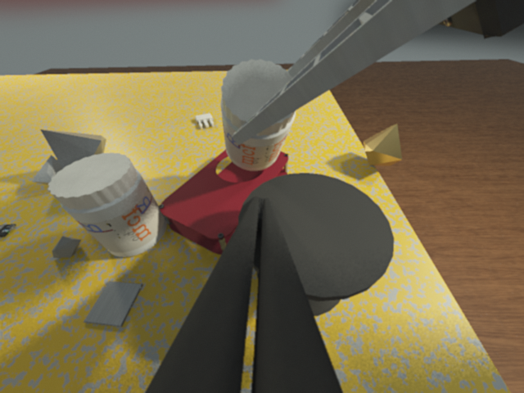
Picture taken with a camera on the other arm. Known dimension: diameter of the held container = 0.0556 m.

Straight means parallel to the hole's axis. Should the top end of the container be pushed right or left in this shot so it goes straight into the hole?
Left.
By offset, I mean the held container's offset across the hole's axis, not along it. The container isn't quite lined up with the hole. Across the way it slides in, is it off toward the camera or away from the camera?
toward
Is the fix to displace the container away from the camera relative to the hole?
Yes
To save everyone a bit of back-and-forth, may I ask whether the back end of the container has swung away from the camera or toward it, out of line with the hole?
Toward
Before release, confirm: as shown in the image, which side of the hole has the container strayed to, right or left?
Right
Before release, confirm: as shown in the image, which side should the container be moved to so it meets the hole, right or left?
Left
